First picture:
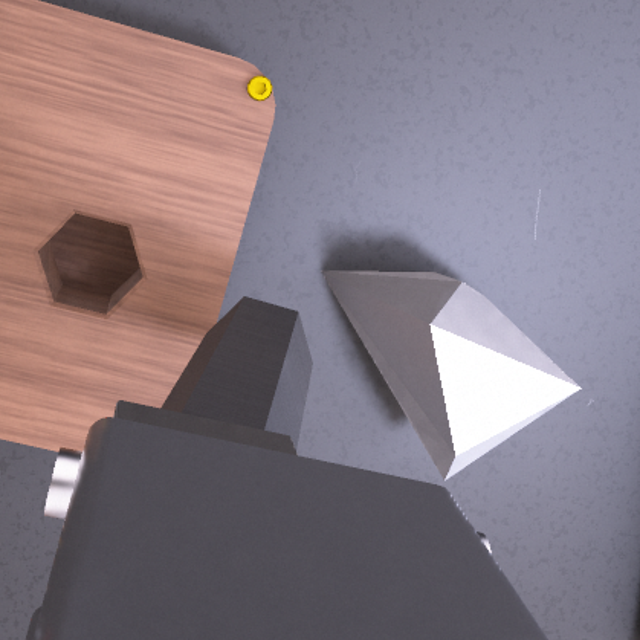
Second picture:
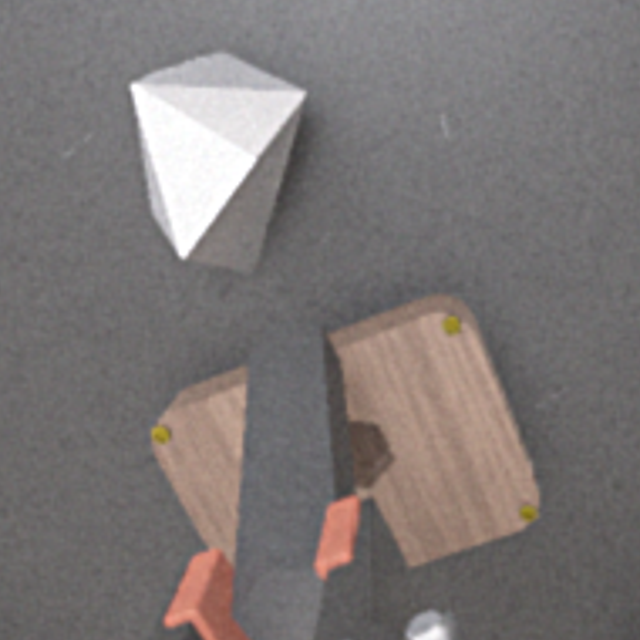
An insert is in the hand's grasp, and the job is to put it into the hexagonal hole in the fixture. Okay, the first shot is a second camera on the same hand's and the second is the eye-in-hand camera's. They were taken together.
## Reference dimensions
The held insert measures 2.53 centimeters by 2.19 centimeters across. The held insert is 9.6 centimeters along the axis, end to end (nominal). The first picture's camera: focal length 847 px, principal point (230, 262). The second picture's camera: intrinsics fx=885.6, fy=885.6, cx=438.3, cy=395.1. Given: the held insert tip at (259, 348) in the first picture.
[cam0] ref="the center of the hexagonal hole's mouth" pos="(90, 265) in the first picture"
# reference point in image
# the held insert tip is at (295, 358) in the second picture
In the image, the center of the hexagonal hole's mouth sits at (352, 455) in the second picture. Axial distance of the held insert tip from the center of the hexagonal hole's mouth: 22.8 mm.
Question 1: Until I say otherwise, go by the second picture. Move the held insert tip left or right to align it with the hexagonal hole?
Right
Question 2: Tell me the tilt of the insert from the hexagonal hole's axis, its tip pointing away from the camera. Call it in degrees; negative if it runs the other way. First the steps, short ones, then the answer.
If it were straight, the insert would be seen about 22° from end-on
It's seen about 29° from end-on
Its tail end leans 29 - 22 = 7° away from the camera, so its tip points toward the camera
So: -7
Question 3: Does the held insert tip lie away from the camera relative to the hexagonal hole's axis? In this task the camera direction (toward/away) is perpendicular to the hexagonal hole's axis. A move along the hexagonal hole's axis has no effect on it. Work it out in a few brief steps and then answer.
The second picture: tip at (295, 358), hexagonal hole at (352, 455)
The first picture: tip at (259, 348), hexagonal hole at (90, 265)
Let g be the gap along the axis, d the offset away from the second picture's camera, and s the offset to the right in the second picture
s ≈ -24.4 mm
In the second picture it looks -22.9 mm out along the axis: 0.45 g + 0.89 d + 0.09 s = -22.9
In the first picture it looks 2.7 mm out along the axis: 0.23 g - 0.51 d + 0.83 s = 2.7
Solving: g = 22.7 mm, d = -34.8 mm
So: No
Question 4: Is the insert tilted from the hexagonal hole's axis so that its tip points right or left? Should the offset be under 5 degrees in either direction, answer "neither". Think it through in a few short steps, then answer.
Tip at (295, 358)
50 mm back along its center line: (297, 466)
If it were straight, that would be at (261, 434)
The difference has a component of 44.2 px right
At about 4.49 px/mm, that's 44.2 / 4.49 = 9.8 mm
Its tail end leans asin(9.8 / 50) = 11° that way, so its tip points left
So: Left
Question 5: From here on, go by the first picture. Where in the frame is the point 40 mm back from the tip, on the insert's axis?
(232, 418)
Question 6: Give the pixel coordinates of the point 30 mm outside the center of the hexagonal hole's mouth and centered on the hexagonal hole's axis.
(77, 295)
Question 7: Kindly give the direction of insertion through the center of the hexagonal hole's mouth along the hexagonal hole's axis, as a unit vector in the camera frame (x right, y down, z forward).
[-0.07, -0.21, 0.98]
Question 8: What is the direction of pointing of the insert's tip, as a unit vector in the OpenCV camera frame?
[0.16, -0.22, 0.96]
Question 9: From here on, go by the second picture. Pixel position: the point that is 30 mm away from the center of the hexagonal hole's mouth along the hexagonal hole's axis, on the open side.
(342, 501)
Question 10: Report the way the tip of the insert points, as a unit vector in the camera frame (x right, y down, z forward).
[-0.15, -0.53, 0.84]
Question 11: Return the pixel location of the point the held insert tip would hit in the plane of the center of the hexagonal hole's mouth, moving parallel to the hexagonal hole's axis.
(307, 332)
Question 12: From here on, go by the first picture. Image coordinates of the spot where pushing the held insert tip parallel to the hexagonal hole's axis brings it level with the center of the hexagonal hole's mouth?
(250, 320)
